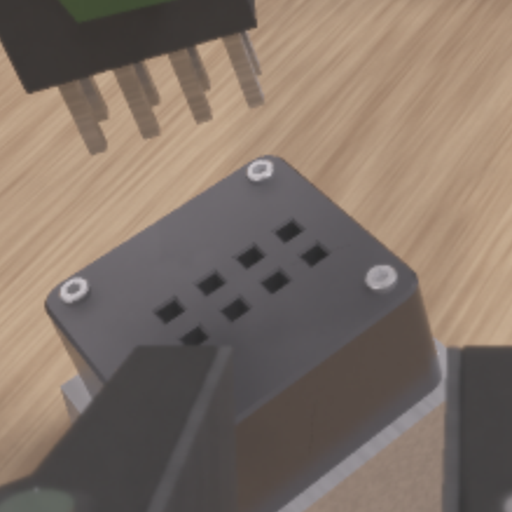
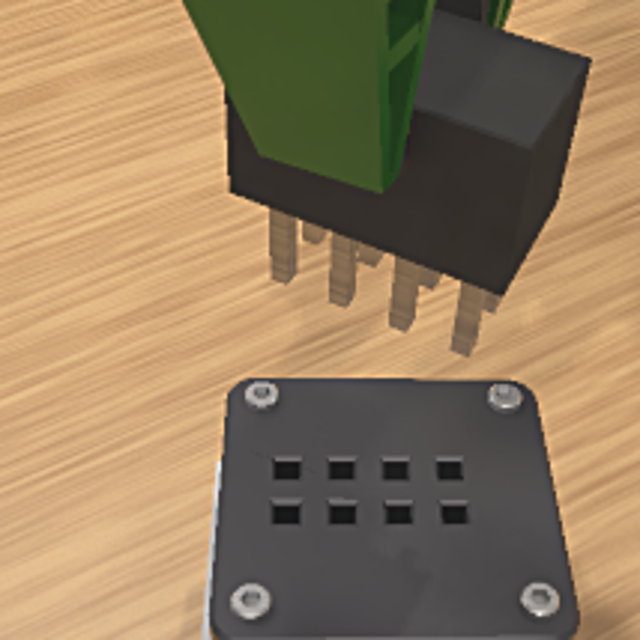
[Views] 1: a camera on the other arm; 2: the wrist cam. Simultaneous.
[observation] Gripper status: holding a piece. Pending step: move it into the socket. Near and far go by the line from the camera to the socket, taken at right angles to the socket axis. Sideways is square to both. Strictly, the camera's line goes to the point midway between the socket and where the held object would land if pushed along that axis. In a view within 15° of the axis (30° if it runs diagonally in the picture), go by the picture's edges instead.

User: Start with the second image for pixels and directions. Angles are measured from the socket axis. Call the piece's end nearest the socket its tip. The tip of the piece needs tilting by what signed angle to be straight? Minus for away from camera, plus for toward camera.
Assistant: +5°
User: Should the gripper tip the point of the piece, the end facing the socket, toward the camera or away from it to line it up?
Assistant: Toward the camera
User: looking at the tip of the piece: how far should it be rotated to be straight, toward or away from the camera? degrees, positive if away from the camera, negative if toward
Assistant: -5°
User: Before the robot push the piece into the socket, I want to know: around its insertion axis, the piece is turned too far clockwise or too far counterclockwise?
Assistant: Too far clockwise
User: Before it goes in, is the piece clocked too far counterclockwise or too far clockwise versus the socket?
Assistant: clockwise
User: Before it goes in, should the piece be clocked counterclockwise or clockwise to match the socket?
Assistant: counterclockwise
